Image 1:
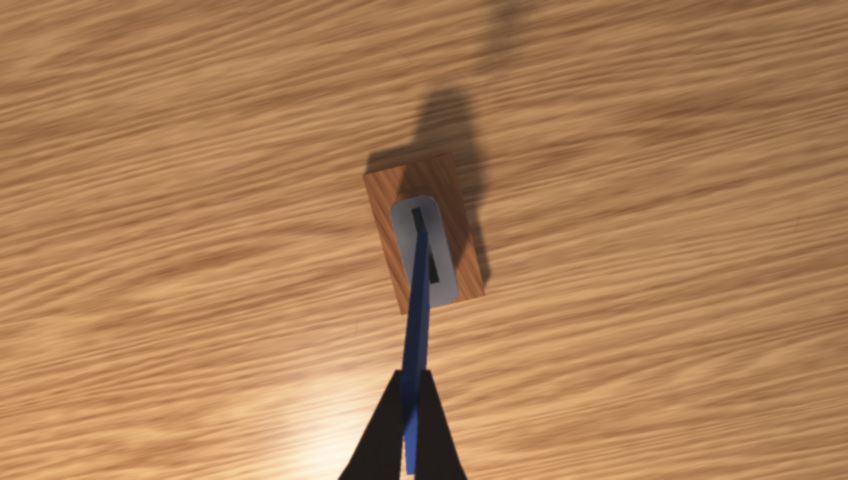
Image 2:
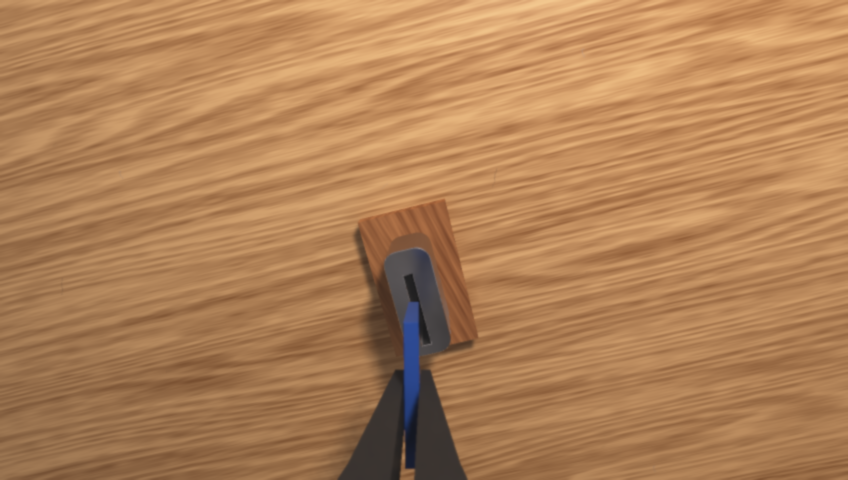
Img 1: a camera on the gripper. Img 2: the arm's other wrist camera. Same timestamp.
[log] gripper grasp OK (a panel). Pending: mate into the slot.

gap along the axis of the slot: 45.4 mm
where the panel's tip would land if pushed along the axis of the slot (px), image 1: (425, 246)
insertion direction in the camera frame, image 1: [0.00, -0.23, 0.97]
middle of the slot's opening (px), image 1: (425, 246)
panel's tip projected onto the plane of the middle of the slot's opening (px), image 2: (417, 310)
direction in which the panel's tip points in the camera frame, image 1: [0.03, -0.50, 0.86]
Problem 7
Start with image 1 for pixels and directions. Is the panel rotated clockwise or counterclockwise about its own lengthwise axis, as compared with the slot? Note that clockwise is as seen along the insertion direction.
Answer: clockwise
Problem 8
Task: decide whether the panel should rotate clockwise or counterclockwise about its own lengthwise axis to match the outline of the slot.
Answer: counterclockwise
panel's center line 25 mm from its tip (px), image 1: (421, 308)
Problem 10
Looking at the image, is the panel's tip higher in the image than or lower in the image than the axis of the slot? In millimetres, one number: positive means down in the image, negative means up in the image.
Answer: 0.3
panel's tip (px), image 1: (424, 272)
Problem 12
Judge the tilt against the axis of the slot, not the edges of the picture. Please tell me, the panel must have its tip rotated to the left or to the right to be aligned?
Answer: To the left.
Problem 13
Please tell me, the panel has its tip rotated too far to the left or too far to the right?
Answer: Too far to the right.
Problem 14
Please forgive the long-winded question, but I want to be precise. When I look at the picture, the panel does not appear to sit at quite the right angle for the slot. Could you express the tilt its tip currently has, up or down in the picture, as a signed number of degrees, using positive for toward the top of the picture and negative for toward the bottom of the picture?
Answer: +17°
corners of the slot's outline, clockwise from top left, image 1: (410, 209), (420, 207), (439, 281), (430, 283)
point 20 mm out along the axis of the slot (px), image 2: (416, 325)
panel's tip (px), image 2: (414, 347)
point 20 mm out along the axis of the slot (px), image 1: (424, 256)
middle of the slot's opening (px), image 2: (417, 310)
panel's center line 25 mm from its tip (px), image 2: (413, 357)
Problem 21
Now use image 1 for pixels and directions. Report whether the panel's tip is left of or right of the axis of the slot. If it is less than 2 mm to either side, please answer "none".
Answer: none
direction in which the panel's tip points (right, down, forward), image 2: [-0.03, 0.06, 1.00]
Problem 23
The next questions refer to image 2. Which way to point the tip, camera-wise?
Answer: Toward the camera.
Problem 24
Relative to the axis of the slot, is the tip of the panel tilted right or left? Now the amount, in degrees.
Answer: 0°
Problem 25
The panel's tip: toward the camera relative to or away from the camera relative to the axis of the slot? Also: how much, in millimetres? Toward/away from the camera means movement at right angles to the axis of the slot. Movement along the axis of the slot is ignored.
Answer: toward, 0.3 mm
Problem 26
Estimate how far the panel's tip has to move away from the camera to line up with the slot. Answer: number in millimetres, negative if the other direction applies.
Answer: 0.3
